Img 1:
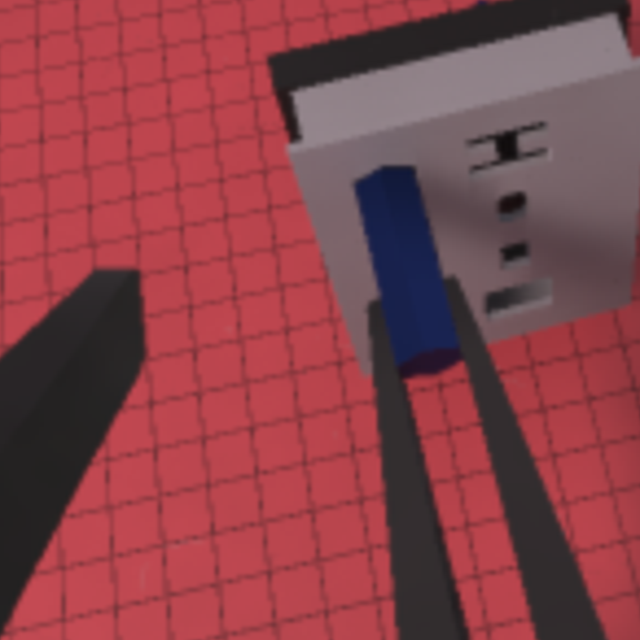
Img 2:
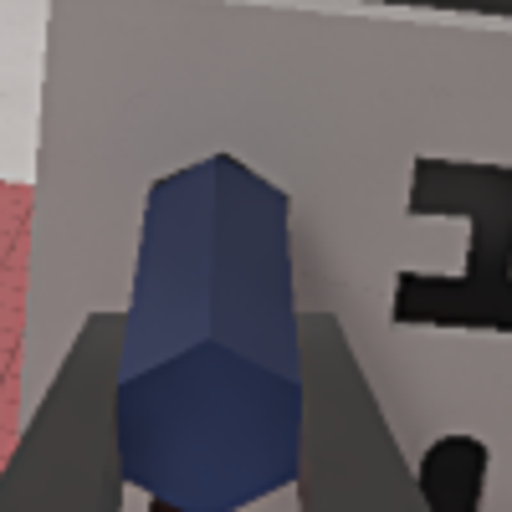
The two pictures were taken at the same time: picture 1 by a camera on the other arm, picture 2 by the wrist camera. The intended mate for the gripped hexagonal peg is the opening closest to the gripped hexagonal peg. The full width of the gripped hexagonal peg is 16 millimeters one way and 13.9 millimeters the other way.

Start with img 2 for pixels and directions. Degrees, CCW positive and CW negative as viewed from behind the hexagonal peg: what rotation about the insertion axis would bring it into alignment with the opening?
-6°

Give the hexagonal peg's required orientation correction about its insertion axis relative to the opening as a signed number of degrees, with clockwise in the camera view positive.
6°
